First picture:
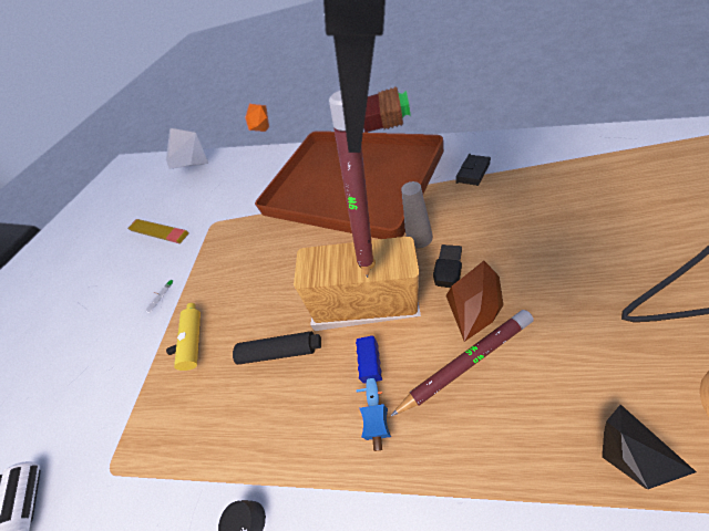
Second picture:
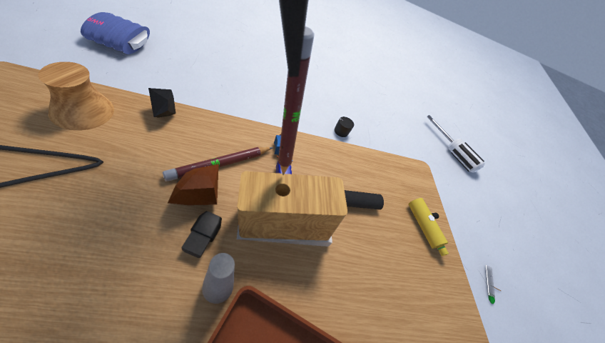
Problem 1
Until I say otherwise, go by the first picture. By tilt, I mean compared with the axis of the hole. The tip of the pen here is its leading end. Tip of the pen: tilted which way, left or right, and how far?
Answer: 2° to the left

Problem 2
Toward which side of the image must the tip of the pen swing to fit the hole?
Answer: Right

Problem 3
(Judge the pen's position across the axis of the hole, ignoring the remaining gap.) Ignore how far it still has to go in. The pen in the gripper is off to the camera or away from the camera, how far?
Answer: To the camera, 12.8 mm.

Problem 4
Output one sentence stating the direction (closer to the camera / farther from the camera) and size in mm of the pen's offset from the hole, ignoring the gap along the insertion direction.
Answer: The pen is 12.8 mm closer to the camera.

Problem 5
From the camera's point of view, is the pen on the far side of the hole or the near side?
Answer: The near side
